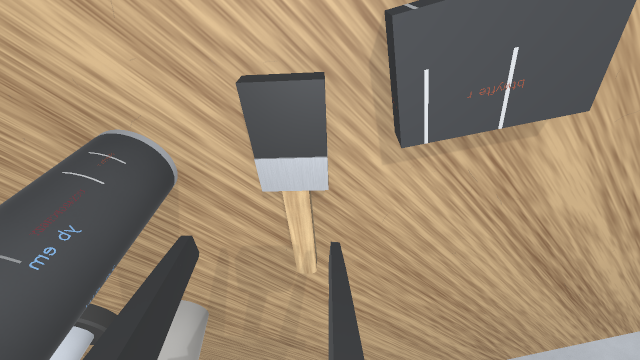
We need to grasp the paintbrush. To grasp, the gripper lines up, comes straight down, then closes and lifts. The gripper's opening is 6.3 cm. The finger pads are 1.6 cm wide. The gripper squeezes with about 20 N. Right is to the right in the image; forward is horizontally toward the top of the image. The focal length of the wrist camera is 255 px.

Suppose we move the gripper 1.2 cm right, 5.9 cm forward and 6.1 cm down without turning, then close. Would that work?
Yes

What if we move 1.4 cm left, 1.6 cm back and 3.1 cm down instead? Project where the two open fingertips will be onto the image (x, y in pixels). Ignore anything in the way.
[200, 218] and [305, 222]

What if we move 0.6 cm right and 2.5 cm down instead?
[224, 207] and [339, 212]

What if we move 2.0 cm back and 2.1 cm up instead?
[191, 309] and [328, 315]

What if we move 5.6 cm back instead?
[224, 300] and [327, 305]

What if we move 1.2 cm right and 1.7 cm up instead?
[208, 279] and [359, 285]
